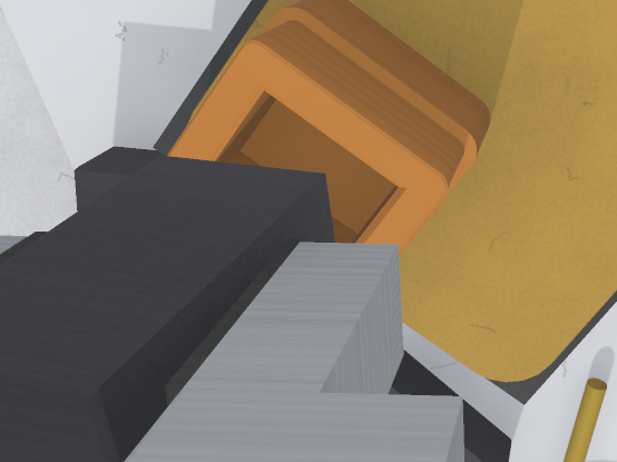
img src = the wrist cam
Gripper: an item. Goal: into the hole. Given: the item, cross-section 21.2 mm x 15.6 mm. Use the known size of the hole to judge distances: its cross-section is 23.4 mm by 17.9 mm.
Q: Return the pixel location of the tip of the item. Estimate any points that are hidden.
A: (255, 220)
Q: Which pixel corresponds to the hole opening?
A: (296, 187)
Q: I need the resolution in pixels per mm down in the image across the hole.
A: 6.5
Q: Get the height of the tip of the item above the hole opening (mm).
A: 24.1
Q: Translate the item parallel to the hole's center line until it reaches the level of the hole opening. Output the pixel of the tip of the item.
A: (315, 158)
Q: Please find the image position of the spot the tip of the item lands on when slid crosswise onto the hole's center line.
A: (232, 254)
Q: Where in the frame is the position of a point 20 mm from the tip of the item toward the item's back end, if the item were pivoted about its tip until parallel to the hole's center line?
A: (181, 295)
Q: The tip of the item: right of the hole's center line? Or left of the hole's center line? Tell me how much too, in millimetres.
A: 3.1 mm right
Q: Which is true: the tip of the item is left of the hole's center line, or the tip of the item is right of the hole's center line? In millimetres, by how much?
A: 3.1 mm right
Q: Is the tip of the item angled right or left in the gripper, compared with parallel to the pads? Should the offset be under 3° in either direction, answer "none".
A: right
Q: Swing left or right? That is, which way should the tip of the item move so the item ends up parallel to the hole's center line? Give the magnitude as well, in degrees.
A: 12.0° left
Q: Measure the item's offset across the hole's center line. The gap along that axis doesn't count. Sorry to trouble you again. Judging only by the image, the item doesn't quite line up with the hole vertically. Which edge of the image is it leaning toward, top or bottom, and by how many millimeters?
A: Top, 4.4 mm
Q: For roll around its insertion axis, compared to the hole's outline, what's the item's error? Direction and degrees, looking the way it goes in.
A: Counterclockwise 37.4°
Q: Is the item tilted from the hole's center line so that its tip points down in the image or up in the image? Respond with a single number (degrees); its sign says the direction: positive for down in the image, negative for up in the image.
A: -8.4
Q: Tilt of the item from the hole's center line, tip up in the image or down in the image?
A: up
